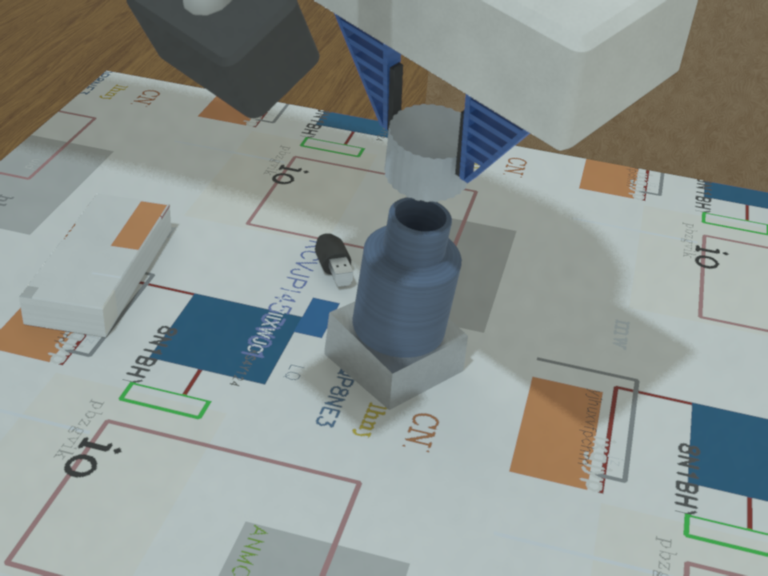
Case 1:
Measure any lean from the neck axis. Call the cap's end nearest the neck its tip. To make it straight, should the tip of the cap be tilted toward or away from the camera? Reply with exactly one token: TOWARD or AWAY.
TOWARD

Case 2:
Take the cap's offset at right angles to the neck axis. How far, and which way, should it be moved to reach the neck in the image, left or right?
1 mm right

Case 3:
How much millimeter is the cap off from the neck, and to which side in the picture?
1 mm to the left

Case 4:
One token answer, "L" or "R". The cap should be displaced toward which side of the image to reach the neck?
R

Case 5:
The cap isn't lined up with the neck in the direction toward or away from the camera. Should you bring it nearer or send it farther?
Nearer

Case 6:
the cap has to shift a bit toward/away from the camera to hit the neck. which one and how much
toward, 1 mm

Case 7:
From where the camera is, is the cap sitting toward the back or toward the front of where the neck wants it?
back

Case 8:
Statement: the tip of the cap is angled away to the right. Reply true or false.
true

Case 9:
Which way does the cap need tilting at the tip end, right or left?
Left

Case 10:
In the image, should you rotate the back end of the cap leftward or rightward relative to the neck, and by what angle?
Rightward, 2°
